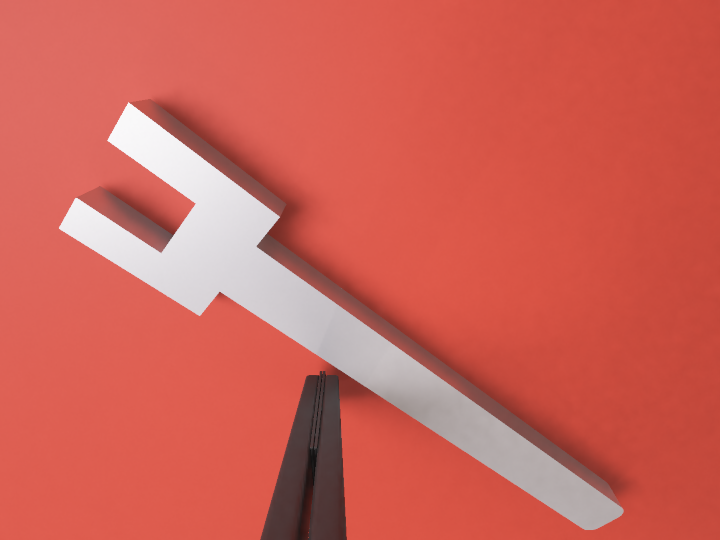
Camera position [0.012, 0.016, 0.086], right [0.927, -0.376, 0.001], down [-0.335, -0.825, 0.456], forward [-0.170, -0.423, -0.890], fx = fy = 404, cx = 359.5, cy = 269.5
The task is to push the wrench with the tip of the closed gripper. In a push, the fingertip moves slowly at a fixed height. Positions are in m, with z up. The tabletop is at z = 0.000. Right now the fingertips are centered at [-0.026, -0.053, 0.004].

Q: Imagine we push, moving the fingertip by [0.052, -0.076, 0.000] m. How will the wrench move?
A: It slides along with almost no turn.
